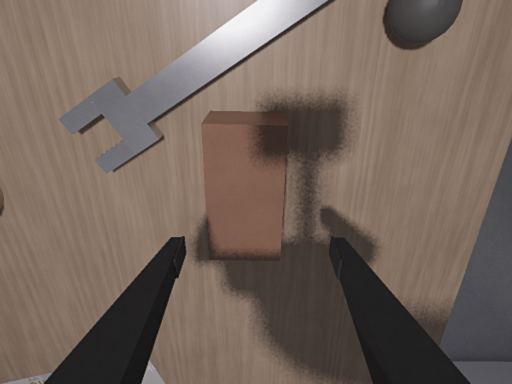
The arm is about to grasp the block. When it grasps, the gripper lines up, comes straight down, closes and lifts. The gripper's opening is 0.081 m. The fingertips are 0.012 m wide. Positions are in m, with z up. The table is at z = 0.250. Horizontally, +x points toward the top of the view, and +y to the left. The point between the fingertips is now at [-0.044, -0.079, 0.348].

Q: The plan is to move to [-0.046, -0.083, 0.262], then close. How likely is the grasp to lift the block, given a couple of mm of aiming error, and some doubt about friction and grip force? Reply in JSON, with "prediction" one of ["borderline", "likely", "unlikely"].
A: {"prediction": "borderline"}

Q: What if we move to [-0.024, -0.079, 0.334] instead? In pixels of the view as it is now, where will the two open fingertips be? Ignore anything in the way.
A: [187, 202] and [327, 203]

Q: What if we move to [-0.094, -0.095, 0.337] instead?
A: [220, 299] and [343, 299]
